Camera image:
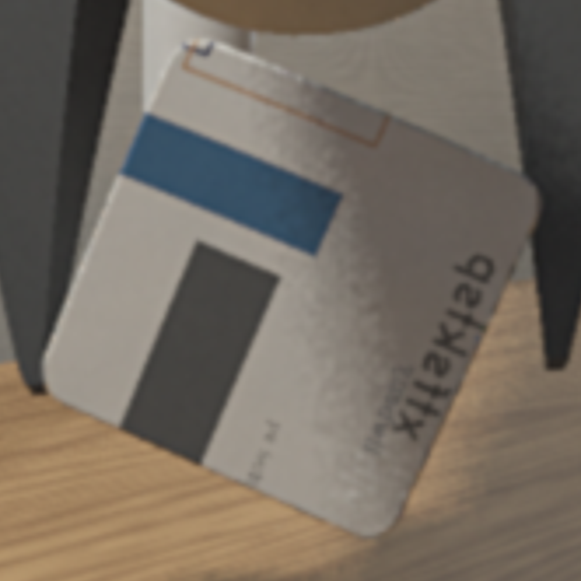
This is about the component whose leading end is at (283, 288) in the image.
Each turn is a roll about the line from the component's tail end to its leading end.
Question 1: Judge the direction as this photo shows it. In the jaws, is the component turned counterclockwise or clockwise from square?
clockwise

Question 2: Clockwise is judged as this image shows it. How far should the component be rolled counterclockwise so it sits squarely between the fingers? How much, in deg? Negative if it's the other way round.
27

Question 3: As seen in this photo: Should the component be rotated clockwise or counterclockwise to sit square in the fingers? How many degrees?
27° counterclockwise

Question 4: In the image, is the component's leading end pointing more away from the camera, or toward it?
toward
